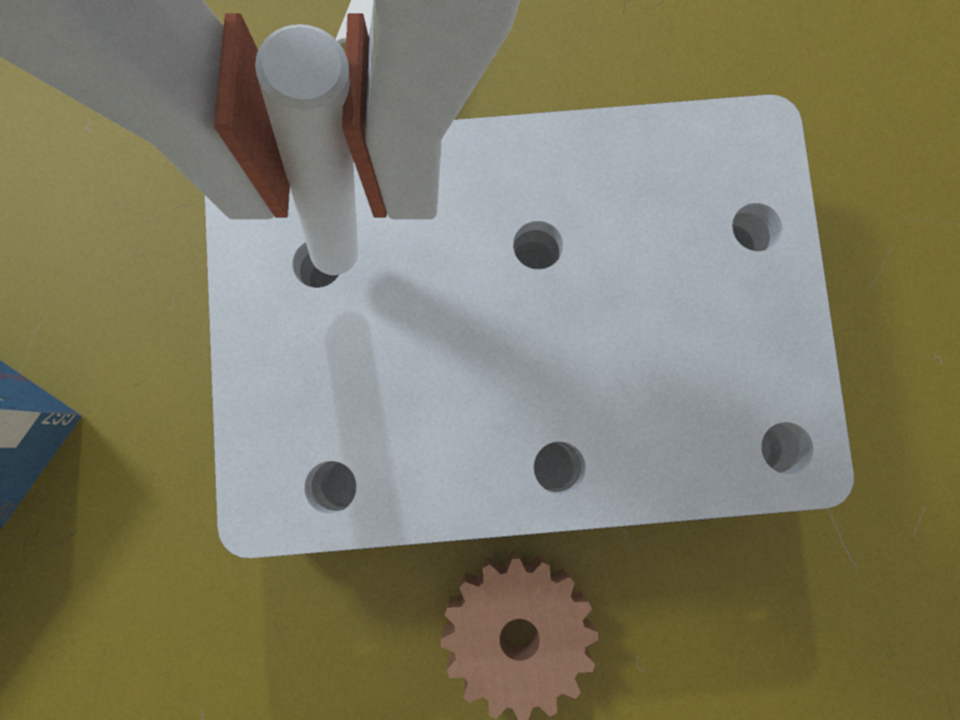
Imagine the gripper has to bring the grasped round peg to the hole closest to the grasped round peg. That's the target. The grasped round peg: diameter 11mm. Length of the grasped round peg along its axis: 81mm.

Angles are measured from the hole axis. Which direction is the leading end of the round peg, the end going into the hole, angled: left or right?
left
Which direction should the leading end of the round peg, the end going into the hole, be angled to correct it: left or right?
right
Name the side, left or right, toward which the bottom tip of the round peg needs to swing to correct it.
right
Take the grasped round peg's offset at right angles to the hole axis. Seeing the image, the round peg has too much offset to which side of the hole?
The right
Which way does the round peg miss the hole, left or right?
right
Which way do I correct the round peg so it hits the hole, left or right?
left
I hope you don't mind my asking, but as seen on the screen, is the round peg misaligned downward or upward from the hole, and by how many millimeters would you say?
Downward, 0.8 mm
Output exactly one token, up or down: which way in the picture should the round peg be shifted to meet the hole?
up
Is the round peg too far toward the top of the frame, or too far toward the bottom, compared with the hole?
Too far toward the bottom
